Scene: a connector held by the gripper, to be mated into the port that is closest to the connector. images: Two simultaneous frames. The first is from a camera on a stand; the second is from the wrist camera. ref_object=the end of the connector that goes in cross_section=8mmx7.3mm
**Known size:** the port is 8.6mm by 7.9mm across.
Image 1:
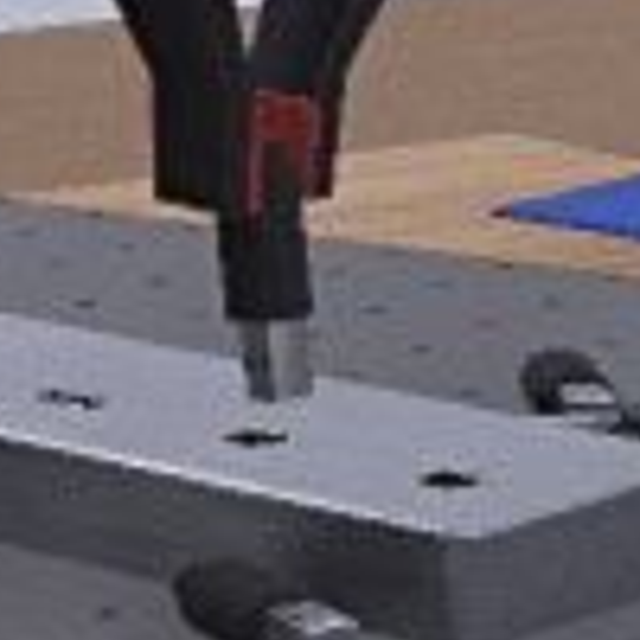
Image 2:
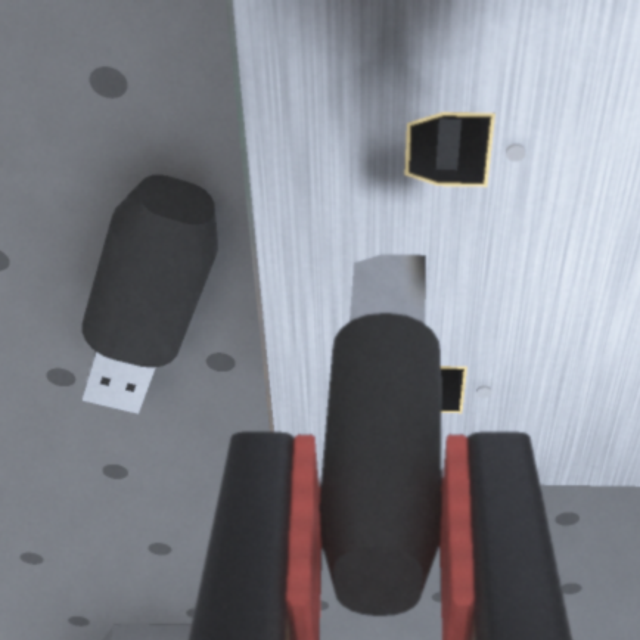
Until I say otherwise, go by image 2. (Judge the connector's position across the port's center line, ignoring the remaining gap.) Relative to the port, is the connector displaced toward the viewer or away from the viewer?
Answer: Away from the viewer

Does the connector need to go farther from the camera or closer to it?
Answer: Closer to the camera, by 9.8 mm.

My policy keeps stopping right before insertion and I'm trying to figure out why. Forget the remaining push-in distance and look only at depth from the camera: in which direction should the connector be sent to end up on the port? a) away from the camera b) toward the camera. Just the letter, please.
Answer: b

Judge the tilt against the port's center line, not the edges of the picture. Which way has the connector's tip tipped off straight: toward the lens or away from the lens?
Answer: Away from the lens, by 7°.

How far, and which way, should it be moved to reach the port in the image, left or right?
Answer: 6.2 mm right
